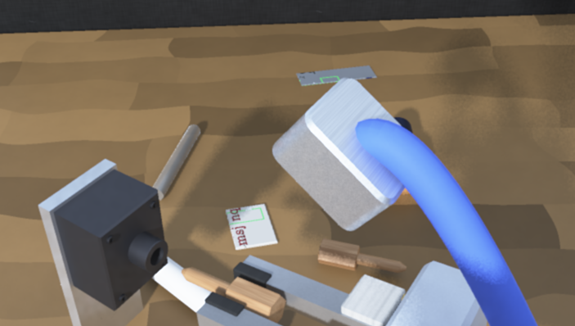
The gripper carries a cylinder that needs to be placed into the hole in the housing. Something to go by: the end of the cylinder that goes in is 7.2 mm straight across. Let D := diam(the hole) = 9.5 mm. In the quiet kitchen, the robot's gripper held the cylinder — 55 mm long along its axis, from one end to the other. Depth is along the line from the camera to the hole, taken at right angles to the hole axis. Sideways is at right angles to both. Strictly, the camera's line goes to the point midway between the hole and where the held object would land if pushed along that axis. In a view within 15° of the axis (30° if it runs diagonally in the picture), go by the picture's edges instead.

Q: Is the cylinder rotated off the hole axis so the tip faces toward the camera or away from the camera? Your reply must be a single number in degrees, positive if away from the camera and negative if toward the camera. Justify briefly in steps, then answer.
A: If it were straight, the cylinder would be seen about 60° from end-on
It's seen about 58° from end-on
Its back end leans 60 - 58 = 2° toward the camera, so its tip points away from the camera
Final answer: 2
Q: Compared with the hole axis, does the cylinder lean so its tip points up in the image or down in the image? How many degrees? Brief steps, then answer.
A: Tip at (182, 271)
50 mm back along its center line: (267, 308)
If it were straight, that would be at (266, 316)
The difference has a component of 7.5 px up in the image
At about 2.22 px/mm, that's 7.5 / 2.22 = 3.4 mm
Its back end leans asin(3.4 / 50) = 4° that way, so its tip points down in the image
Final answer: 4° down
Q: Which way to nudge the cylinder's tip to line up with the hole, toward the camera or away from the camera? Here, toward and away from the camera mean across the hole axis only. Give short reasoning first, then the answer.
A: Tip at (182, 271), hole at (157, 256)
Gap along the axis ≈ 9.3 mm
Pushed straight in, it lands at (168, 263)
Its miss has a component of 13.6 px away from the camera
Scale that way ≈ 1.06 px/mm
Offset = 13.6 / 1.06 = 12.8 mm
Final answer: toward
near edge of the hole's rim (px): (152, 254)
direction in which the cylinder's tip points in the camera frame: [-0.82, -0.26, 0.51]
